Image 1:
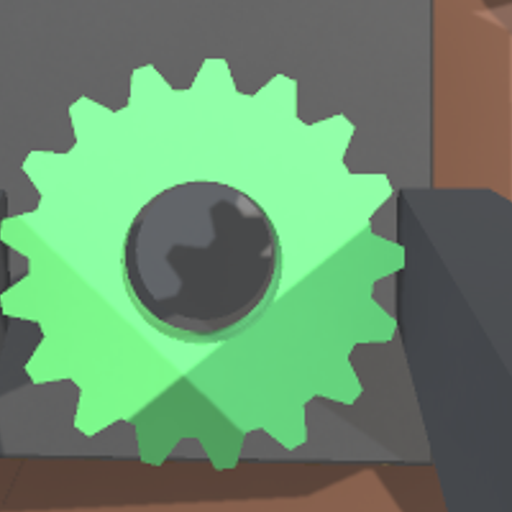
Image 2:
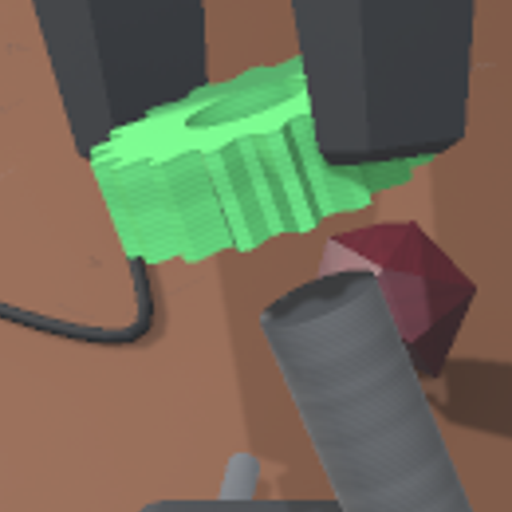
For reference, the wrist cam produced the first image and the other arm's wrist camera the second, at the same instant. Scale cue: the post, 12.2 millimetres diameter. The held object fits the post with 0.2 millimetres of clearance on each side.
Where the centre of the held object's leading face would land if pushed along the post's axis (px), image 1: (196, 255)
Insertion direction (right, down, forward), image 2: [0.34, 0.84, 0.43]
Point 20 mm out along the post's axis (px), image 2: (236, 108)
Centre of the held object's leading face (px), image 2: (281, 196)
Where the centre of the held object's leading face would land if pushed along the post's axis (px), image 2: (324, 296)
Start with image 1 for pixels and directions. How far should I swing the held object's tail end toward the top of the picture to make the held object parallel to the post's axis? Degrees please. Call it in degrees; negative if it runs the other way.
3
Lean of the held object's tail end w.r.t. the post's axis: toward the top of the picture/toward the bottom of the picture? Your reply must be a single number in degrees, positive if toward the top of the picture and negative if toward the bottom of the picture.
-3
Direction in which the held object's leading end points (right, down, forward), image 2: [0.29, 0.87, 0.41]
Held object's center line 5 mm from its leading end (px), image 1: (201, 258)
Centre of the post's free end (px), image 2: (317, 297)
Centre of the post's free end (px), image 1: (203, 251)
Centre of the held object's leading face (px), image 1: (200, 255)
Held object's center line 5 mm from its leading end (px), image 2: (263, 147)
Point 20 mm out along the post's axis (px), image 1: (211, 249)
